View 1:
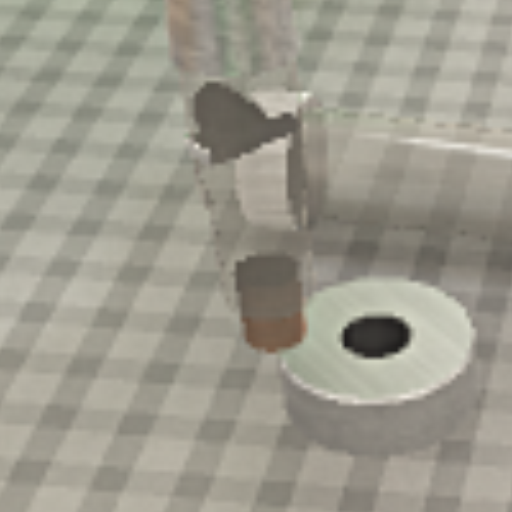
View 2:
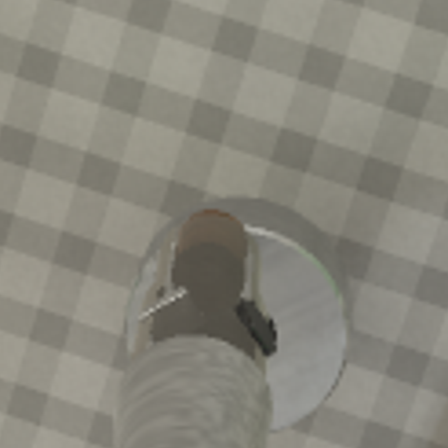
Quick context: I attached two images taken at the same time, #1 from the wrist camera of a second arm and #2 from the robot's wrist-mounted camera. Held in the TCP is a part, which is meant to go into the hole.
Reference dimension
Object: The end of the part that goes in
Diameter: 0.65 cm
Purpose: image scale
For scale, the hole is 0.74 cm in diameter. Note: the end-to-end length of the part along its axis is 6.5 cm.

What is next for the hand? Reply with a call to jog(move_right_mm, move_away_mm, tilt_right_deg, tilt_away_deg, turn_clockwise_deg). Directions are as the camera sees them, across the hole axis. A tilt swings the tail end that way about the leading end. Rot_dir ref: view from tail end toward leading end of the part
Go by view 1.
jog(10.4, 1.9, 0, -3, 0)
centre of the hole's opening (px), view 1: (376, 335)
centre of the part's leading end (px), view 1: (276, 334)
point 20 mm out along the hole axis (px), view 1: (360, 176)
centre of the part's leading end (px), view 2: (212, 241)
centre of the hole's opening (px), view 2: (235, 334)
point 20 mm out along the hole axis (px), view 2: (215, 438)
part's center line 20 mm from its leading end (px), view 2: (201, 338)
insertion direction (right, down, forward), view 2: [0.12, -0.22, 0.97]
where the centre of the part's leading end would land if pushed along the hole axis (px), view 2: (215, 229)
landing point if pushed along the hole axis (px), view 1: (279, 357)
